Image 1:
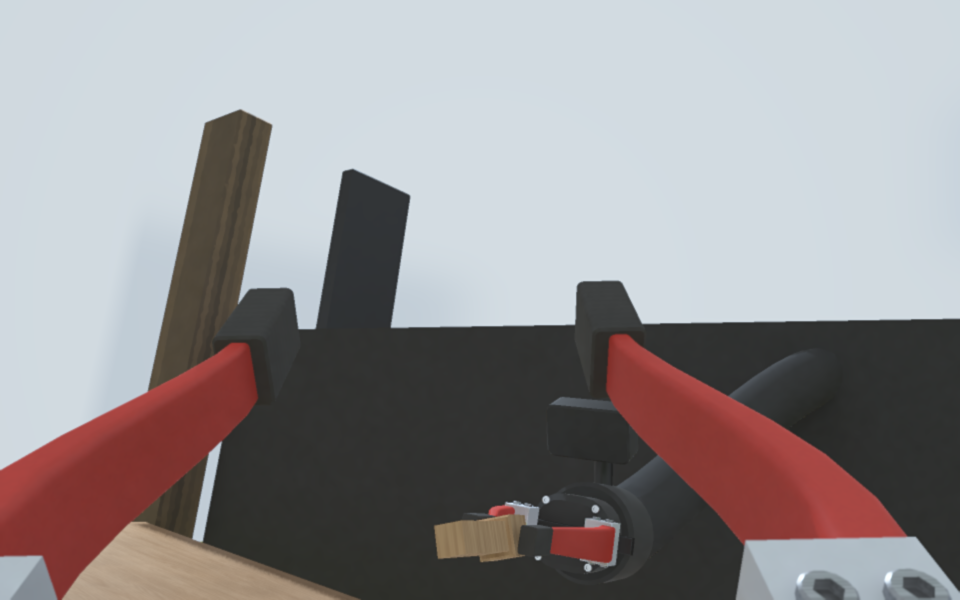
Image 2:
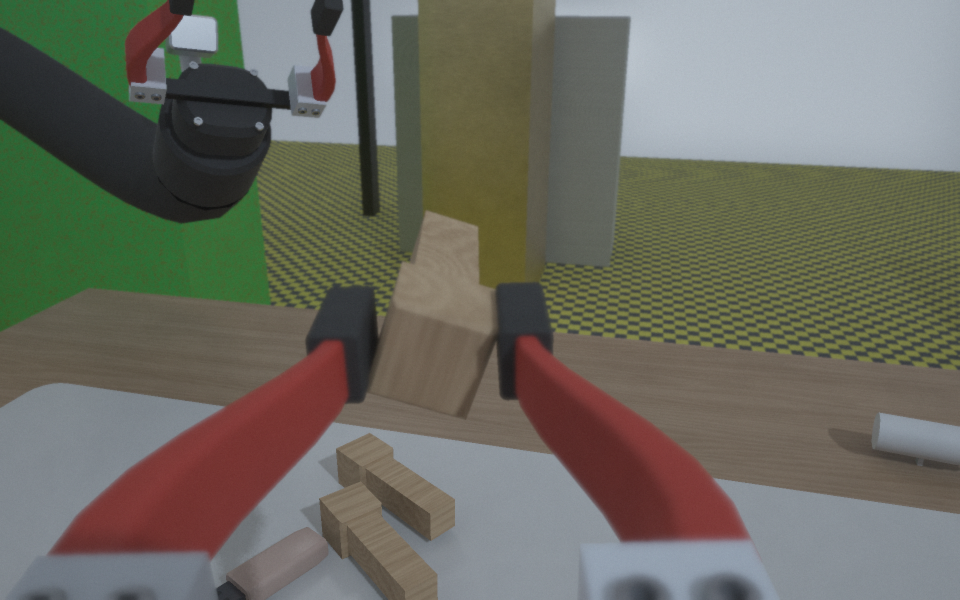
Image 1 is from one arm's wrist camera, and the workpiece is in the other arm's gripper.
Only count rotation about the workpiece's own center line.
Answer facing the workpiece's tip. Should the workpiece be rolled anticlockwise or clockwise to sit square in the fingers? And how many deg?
Clockwise, 20 degrees
